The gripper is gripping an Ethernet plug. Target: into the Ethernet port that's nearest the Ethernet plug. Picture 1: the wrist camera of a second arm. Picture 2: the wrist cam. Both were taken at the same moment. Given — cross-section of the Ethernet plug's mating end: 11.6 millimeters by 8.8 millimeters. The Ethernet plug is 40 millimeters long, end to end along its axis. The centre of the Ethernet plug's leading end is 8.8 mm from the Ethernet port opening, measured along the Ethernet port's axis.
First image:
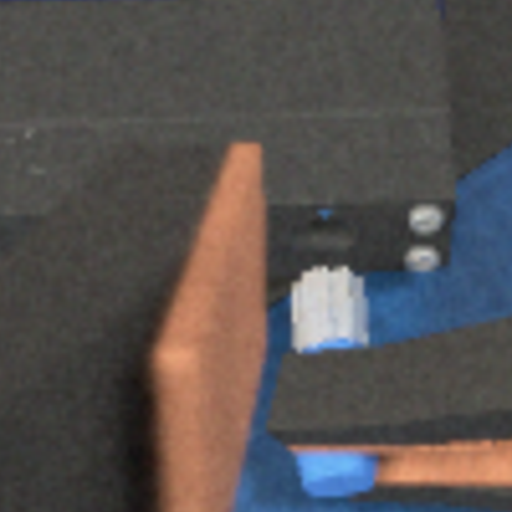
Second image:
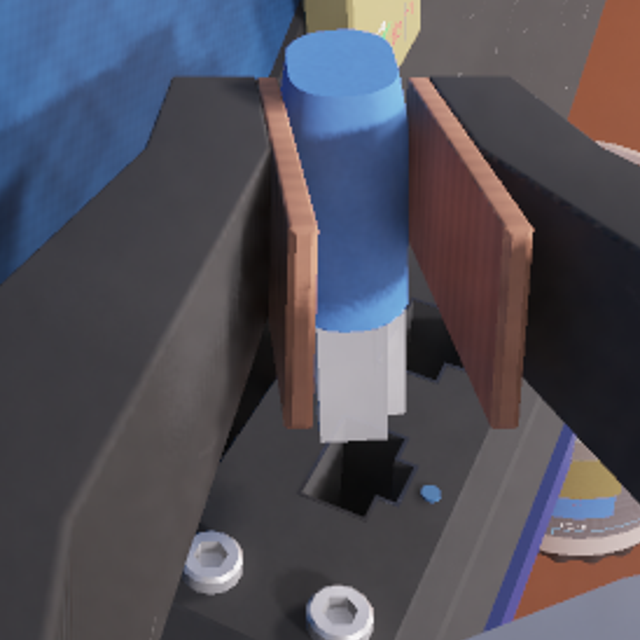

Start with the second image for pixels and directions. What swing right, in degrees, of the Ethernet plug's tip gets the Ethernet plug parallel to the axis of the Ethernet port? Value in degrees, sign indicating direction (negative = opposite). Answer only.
-4
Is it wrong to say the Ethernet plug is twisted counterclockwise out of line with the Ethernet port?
No
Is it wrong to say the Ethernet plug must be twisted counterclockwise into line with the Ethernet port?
Yes
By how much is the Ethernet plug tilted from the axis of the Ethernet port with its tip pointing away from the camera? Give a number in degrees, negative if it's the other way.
-1
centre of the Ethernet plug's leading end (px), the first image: (327, 281)
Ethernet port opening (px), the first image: (325, 237)
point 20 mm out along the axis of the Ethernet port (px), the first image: (330, 330)
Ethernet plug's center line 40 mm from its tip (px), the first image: (339, 485)
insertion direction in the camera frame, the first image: [-0.08, -0.81, 0.59]
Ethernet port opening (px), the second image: (354, 465)
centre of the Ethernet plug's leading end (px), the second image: (347, 401)
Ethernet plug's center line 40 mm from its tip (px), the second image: (341, 61)
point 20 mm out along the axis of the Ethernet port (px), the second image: (365, 322)
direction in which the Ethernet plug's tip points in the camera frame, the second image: [0.08, 0.87, 0.49]
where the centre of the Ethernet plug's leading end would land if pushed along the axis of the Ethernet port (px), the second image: (343, 461)
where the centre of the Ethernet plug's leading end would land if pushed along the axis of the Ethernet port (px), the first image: (325, 241)
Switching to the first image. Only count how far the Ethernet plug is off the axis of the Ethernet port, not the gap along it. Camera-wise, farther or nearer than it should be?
Farther
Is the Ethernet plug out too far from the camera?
Yes
